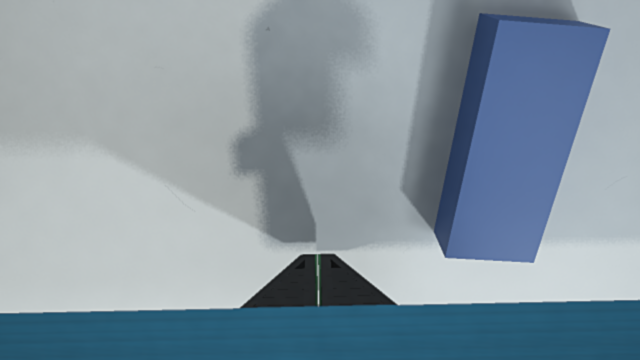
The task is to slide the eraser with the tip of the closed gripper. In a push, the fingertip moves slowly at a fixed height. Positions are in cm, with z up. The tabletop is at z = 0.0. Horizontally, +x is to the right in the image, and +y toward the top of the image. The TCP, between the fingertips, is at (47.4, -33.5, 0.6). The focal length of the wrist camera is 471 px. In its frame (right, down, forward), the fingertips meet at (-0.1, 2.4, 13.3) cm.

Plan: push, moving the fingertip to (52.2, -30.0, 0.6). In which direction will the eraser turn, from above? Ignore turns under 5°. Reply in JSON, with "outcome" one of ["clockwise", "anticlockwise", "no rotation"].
{"outcome": "anticlockwise"}
